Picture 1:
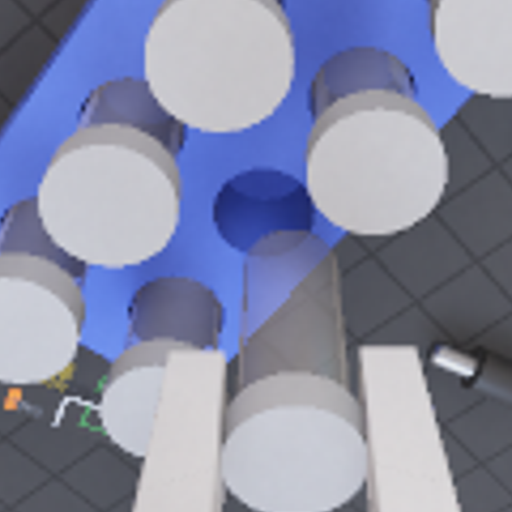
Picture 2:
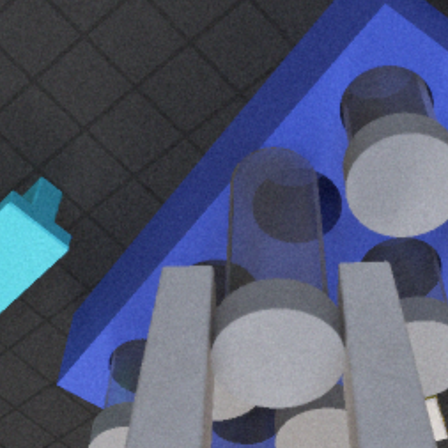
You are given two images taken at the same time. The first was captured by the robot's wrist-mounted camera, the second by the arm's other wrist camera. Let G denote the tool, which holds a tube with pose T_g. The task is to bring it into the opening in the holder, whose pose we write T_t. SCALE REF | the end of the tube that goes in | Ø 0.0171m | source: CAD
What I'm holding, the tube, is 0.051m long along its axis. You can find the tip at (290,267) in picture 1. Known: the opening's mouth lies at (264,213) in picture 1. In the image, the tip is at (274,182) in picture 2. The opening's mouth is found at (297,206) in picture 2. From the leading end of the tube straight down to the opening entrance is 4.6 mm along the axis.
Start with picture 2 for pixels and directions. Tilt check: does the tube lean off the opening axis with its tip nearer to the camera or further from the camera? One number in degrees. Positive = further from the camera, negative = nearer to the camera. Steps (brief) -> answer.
If it were straight, the tube would be seen about 32° from end-on
It's seen about 32° from end-on
Its tail end leans 32 - 32 = 0°
So: 0
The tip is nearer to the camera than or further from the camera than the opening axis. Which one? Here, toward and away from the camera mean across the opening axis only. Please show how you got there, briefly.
Picture 2: tip at (274,182), opening at (297,206)
Picture 1: tip at (290,267), opening at (264,213)
Let g be the gap along the axis, d the offset away from picture 2's camera, and s the offset to the right in picture 2
s ≈ -4.4 mm
In picture 2 it looks -4.9 mm out along the axis: 0.55 g + 0.84 d + 0.02 s = -4.9
In picture 1 it looks 9.6 mm out along the axis: 0.49 g - 0.87 d + 0.06 s = 9.6
Solving: g = 4.6 mm, d = -8.7 mm
So: Nearer
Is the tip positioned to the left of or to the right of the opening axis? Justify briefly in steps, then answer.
Tip at (274,182), opening at (297,206)
Gap along the axis ≈ 4.6 mm
Pushed straight in, it lands at (273,170)
Its miss has a component of 21.9 px to the left
Scale that way ≈ 4.94 px/mm
Offset = 21.9 / 4.94 = 4.4 mm
So: Left
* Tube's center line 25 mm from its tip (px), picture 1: (292,350)
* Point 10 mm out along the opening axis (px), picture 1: (263,242)
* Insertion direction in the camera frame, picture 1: [-0.02, -0.50, 0.86]
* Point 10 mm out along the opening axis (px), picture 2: (298,234)
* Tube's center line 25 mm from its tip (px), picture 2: (275,258)
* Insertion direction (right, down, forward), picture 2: [-0.02, -0.50, 0.86]
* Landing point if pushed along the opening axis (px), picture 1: (290,254)
